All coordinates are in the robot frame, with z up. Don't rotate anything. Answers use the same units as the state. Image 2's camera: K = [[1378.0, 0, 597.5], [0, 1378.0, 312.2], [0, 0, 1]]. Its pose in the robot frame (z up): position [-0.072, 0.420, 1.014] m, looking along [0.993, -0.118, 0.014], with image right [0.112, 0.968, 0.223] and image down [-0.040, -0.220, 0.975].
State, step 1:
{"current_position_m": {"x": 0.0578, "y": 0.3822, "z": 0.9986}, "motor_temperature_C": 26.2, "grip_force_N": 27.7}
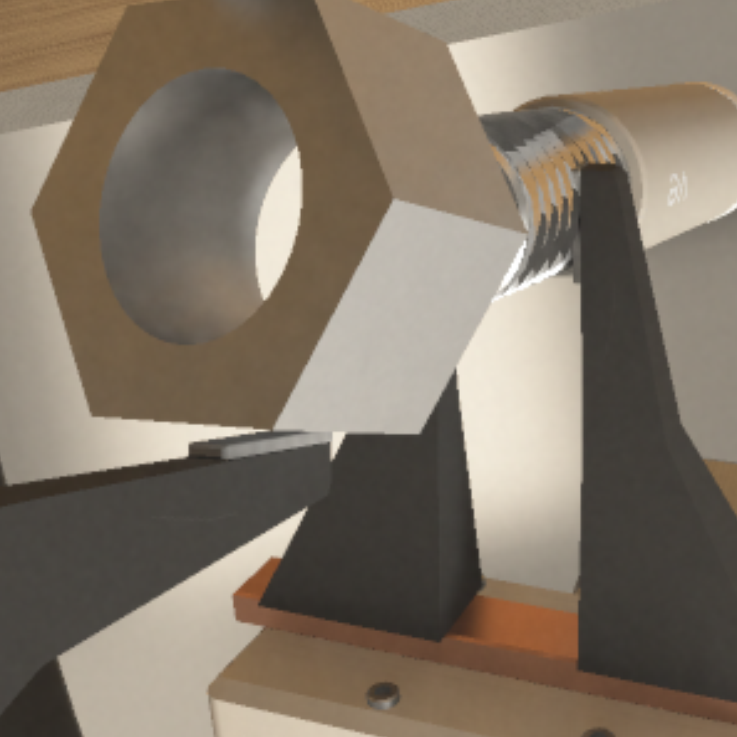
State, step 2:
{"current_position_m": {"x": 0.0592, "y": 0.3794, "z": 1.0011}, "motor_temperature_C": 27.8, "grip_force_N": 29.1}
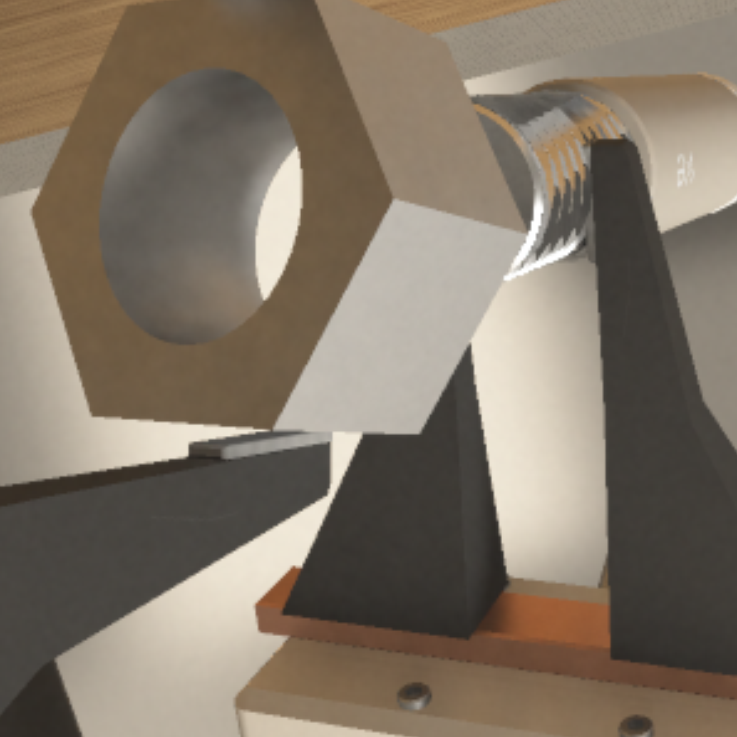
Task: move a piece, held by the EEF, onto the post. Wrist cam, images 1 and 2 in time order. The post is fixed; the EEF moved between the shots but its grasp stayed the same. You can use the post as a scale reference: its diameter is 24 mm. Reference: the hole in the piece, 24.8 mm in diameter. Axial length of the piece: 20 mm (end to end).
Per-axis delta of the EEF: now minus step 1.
{"x": 0.0014, "y": -0.0028, "z": 0.0025}

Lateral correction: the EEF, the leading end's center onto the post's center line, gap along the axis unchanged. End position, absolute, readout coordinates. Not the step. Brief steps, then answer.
Now at {"x": 0.0592, "y": 0.3794, "z": 1.0011}
Move by {"x": -0.0001, "y": -0.0004, "z": -0.0018}
x: 0.0592 - 0.0001 = 0.0591
y: 0.3794 - 0.0004 = 0.3790
z: 1.0011 - 0.0018 = 0.9993
=> {"x": 0.0591, "y": 0.3790, "z": 0.9993}
